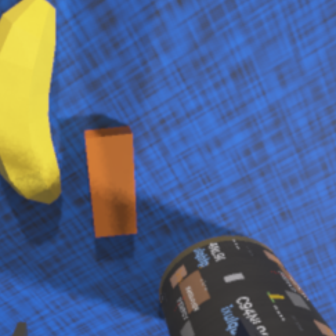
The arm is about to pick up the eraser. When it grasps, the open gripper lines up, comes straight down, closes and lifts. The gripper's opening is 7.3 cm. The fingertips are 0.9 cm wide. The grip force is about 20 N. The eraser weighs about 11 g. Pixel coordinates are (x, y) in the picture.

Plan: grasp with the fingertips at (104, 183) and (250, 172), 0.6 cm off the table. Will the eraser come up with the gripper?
No
